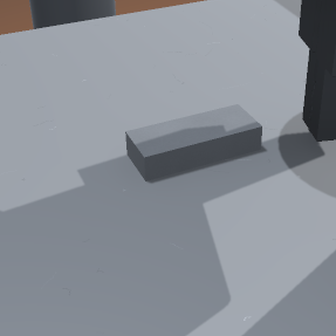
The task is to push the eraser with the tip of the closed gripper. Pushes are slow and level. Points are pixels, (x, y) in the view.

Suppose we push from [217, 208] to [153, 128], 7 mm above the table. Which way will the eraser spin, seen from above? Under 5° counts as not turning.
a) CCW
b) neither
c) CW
c

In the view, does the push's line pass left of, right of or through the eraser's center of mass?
Left of it

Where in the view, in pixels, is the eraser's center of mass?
[194, 140]
